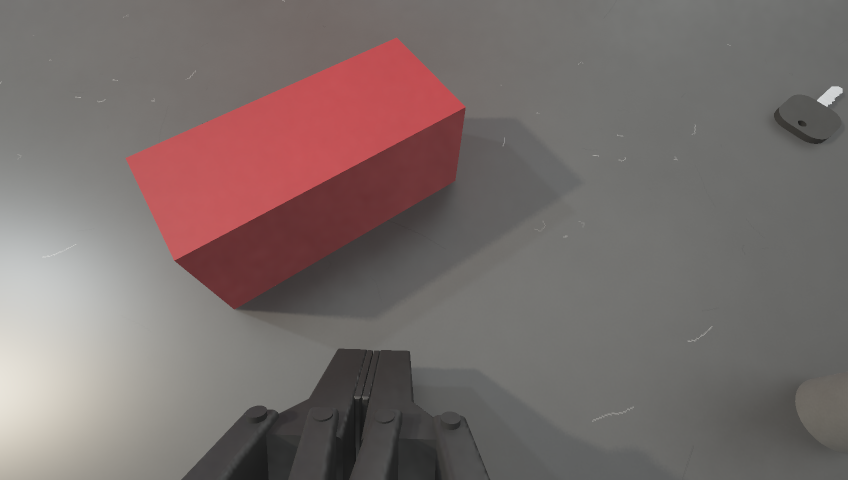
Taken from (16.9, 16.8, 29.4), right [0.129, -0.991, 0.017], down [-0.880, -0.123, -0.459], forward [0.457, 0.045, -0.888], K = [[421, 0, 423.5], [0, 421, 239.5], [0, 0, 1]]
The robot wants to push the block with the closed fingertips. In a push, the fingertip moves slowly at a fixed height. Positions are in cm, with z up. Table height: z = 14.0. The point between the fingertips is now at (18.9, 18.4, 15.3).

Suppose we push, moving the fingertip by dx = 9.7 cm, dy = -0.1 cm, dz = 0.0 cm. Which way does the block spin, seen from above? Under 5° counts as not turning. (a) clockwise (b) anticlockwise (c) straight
b

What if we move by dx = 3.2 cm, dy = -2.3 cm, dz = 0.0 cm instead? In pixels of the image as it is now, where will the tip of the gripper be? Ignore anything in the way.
(455, 296)
